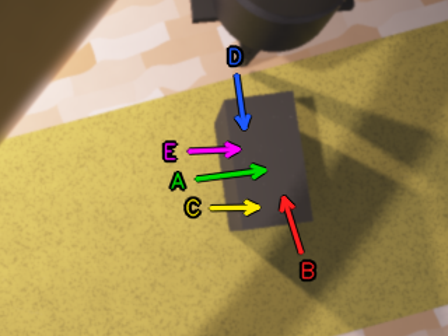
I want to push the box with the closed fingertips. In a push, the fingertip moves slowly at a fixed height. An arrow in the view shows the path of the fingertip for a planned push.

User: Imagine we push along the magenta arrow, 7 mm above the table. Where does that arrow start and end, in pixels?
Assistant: From (189, 151) to (238, 149)

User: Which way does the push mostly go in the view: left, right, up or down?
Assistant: right

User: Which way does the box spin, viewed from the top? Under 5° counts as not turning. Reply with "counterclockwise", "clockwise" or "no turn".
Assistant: clockwise
